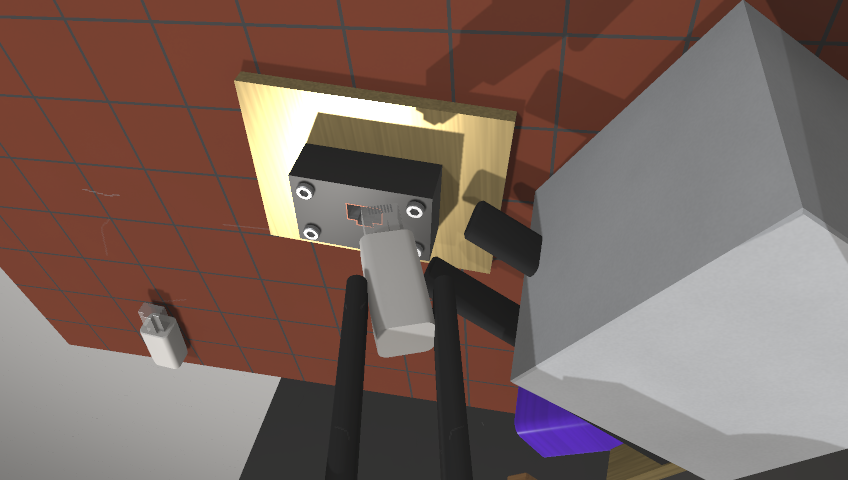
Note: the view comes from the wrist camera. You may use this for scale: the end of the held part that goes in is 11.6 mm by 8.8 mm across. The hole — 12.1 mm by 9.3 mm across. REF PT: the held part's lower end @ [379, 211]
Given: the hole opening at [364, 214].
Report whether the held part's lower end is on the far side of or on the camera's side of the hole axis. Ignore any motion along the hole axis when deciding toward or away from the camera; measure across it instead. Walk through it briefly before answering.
Tip at [379, 211], hole at [364, 214]
Gap along the axis ≈ 9.2 mm
Pushed straight in, it lands at [386, 192]
Its miss has a component of 28.3 px towards the camera
Scale that way ≈ 2.03 px/mm
Offset = 28.3 / 2.03 = 13.9 mm
Answer: camera's side
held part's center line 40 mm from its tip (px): [400, 312]
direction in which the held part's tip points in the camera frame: [-0.20, -0.73, 0.66]
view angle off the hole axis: 48°
